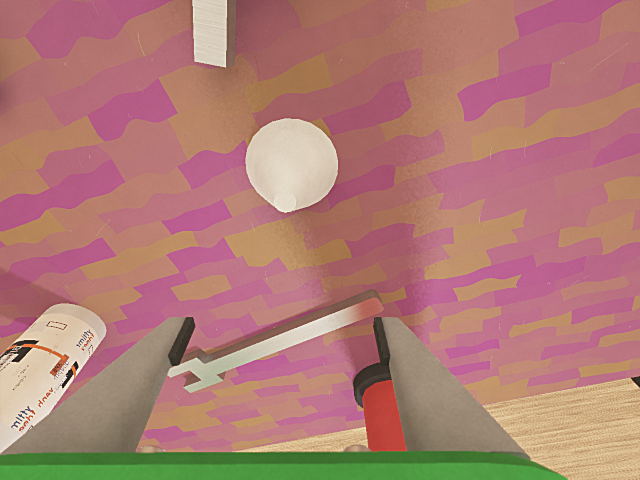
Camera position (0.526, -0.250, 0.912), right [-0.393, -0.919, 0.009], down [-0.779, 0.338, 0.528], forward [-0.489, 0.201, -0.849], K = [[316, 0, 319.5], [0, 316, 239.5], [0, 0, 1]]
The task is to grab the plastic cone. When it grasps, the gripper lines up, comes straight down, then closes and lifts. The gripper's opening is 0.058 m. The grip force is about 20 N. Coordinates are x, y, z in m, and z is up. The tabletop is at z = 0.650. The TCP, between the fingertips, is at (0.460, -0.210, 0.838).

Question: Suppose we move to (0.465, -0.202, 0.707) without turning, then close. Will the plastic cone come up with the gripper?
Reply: No.

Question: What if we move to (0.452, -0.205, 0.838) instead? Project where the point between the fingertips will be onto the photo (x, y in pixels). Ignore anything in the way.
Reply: (281, 340)

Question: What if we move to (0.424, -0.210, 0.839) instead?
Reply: (326, 383)

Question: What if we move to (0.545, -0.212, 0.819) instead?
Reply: (143, 33)
